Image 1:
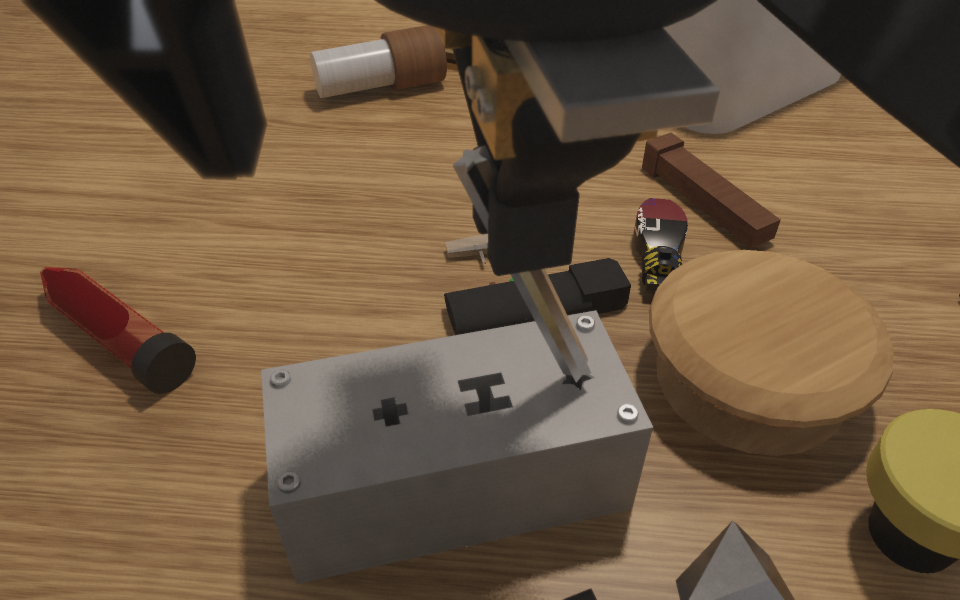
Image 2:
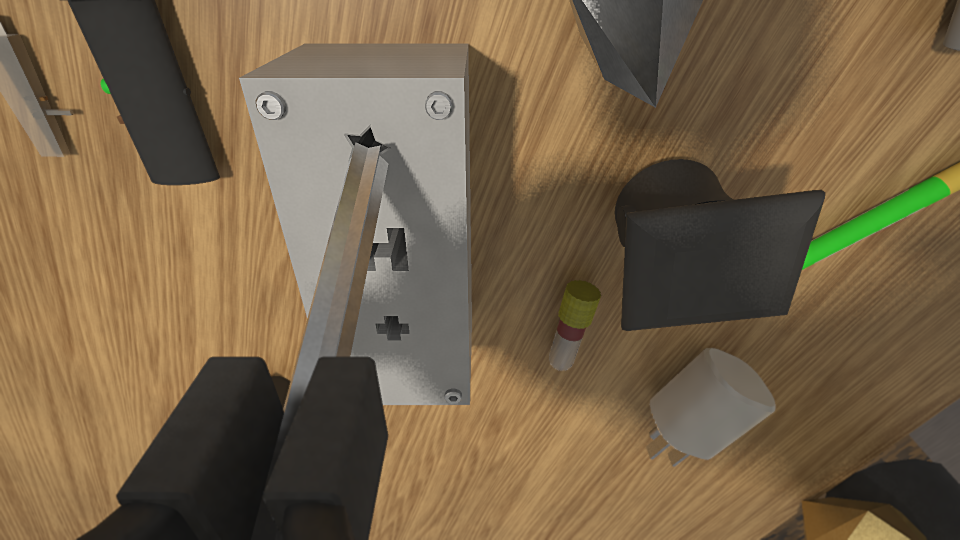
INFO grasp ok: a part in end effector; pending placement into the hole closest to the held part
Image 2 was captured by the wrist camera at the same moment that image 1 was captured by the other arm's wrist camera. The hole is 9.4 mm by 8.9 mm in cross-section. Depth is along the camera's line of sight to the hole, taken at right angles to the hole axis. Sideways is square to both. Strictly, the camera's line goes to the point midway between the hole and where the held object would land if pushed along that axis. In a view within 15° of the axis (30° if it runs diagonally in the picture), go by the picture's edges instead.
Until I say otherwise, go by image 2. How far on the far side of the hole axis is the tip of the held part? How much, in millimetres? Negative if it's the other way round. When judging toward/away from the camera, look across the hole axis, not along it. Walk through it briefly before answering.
Image 2: tip at (369, 154), hole at (366, 148)
Image 1: tip at (578, 370), hole at (575, 376)
Let g be the gap along the axis, d the offset away from image 2's camera, and s the offset to the right in image 2
s ≈ 1.3 mm
In image 2 it looks 0.9 mm out along the axis: 0.41 g + 0.91 d - 0.01 s = 0.9
In image 1 it looks 1.7 mm out along the axis: 0.65 g + 0.13 d - 0.75 s = 1.7
Solving: g = 4.3 mm, d = -0.9 mm
Answer: -0.9
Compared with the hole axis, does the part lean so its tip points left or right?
Left
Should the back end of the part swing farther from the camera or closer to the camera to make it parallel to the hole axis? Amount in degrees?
Closer, 19°
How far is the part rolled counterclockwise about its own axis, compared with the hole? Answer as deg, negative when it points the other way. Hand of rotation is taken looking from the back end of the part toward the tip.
-27
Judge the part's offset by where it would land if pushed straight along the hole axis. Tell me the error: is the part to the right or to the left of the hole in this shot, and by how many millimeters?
To the right, 1.3 millimeters
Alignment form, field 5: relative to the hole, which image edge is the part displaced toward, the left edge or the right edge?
Right edge
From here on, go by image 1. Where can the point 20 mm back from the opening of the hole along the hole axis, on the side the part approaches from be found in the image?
(581, 329)
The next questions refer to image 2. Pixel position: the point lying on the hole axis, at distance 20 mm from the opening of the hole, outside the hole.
(345, 184)
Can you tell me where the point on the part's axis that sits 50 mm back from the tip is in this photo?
(318, 372)
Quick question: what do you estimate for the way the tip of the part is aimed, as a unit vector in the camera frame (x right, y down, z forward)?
[0.03, -0.84, 0.55]
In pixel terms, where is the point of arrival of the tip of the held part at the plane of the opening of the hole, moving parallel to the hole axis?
(373, 148)
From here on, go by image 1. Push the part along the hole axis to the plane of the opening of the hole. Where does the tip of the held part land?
(577, 380)
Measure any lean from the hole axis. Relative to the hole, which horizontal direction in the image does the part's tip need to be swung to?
Left
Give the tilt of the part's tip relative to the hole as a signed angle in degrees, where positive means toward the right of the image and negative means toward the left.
+21°
